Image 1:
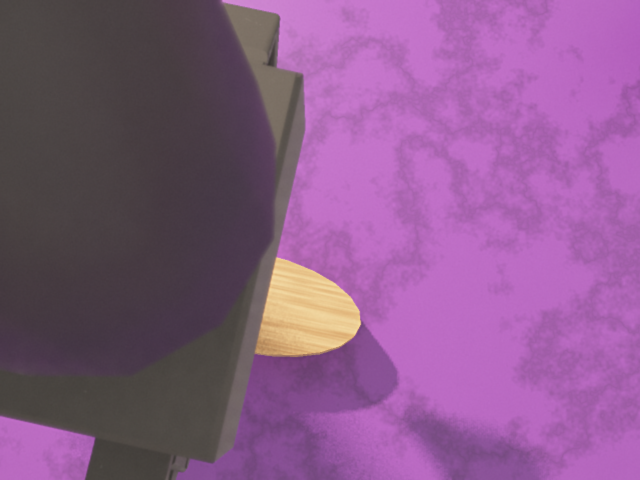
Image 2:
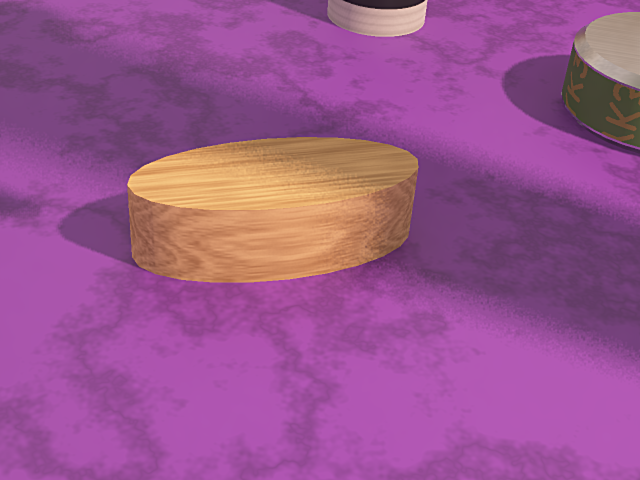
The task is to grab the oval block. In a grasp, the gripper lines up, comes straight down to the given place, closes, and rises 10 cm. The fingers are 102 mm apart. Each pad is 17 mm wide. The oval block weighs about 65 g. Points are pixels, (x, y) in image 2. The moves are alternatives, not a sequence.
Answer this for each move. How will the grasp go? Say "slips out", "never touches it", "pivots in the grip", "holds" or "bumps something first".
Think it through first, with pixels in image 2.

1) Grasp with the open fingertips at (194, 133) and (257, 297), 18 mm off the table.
Way in: clear.
The fingers overlap it by 12 mm from their tips.
Width at the pads: 42 mm
Once gripped, the pads press on it head-on.
Weight: about 65 g
Center of mass: (276, 207), 19 mm horizontally from the middle of where it's gripped
The pads can hold that.
Answer: holds

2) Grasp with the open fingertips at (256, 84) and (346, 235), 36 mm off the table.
Way in: clear.
Between the pads: nothing. They close 6 mm short of it.
Answer: never touches it

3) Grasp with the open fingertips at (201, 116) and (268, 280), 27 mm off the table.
Way in: clear.
The fingers overlap it by 3 mm from their tips.
Width at the pads: 42 mm
Once gripped, the pads press on it head-on.
Weight: about 65 g
Center of mass: (276, 207), 17 mm horizontally from the middle of where it's gripped
The pads can hold that.
Answer: holds

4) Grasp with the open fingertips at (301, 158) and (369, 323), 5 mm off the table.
Way in: clear.
The fingers overlap it by 25 mm from their tips.
Width at the pads: 43 mm
Once gripped, the pads press on it head-on.
Weight: about 65 g
Center of mass: (276, 207), 20 mm horizontally from the middle of where it's gripped
The pads can hold that.
Answer: holds

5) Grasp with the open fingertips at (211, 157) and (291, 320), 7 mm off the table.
Way in: clear.
The fingers overlap it by 23 mm from their tips.
Width at the pads: 44 mm
Once gripped, the pads press on it head-on.
Weight: about 65 g
Center of mass: (276, 207), 11 mm horizontally from the middle of where it's gripped
The pads can hold that.
Answer: holds

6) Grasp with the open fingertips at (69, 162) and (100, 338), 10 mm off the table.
Way in: clear.
Between the pads: nothing. They close 8 mm to the side of it.
Answer: never touches it
